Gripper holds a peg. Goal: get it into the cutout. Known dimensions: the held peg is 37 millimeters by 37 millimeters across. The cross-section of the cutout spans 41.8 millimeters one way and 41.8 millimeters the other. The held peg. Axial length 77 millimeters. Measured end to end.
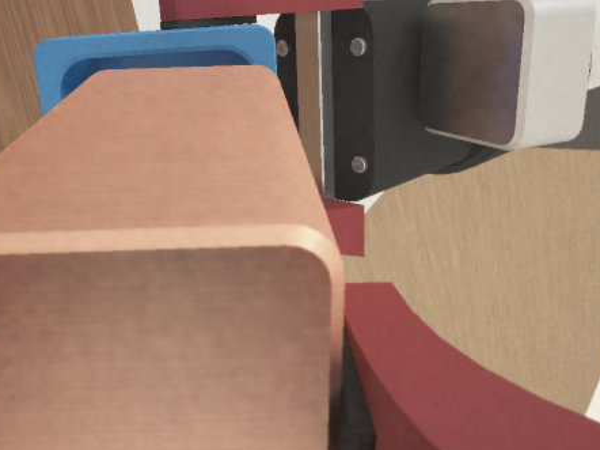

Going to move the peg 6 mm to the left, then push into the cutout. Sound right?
Not yet. Tilt the peg's tail end 5.1 degrees toward the top of the picture, pivoting on its leading end. Then make that move, and push it straight in.
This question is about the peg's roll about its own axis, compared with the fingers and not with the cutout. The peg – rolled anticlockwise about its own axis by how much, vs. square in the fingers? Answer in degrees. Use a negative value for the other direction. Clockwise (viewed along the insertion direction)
1.9
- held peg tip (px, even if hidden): [187, 161]
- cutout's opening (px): [164, 152]
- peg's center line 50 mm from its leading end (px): [160, 281]
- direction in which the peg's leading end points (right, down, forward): [-0.01, -0.38, 0.92]
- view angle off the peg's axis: 18.0 degrees
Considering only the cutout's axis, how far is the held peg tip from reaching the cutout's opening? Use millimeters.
Can't tell exactly when looking along the axis: about 10 to 25 mm. A side view would help.
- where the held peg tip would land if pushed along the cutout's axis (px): [192, 148]
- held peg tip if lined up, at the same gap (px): [157, 166]
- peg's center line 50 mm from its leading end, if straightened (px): [159, 248]
